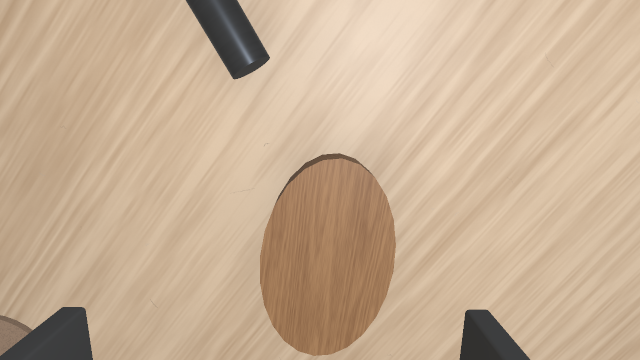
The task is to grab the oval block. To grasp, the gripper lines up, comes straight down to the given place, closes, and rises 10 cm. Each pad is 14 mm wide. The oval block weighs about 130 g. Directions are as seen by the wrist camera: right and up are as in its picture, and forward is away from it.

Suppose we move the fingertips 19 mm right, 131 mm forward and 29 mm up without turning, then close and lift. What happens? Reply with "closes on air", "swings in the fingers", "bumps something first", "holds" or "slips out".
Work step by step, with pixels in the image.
Open fingertips: (257, 197) and (405, 199)
Their height above the table: 11 mm
Way in: clear.
The fingers overlap it by 13 mm from their tips.
Width at the pads: 75 mm
Once gripped, the pads press on it about 20° from head-on.
Weight: about 130 g
Center of mass: (326, 255), 40 mm horizontally from the middle of where it's gripped
The pads can hold that.
Answer: holds

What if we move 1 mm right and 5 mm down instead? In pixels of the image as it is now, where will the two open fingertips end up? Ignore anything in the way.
(93, 354) and (464, 356)
